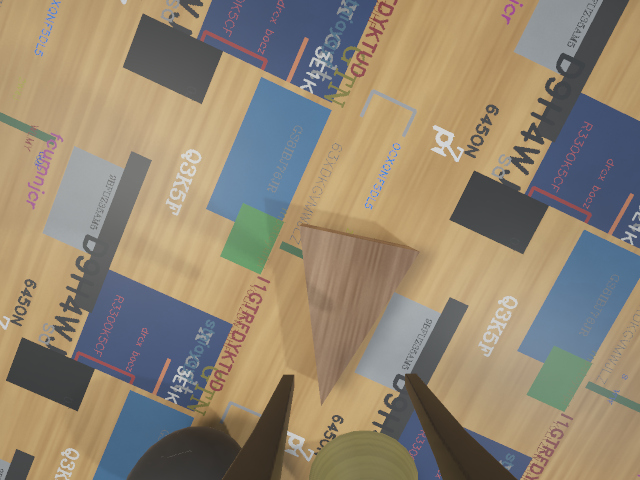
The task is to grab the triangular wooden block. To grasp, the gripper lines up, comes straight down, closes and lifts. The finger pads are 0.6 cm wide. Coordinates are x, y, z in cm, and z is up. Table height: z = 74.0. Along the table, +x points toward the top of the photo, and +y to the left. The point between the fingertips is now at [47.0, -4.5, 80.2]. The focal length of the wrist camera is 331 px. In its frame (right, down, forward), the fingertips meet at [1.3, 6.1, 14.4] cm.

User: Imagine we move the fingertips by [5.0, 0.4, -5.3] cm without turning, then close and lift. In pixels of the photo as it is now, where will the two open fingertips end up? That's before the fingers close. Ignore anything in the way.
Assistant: [295, 249] and [378, 248]

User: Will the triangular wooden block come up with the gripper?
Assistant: No
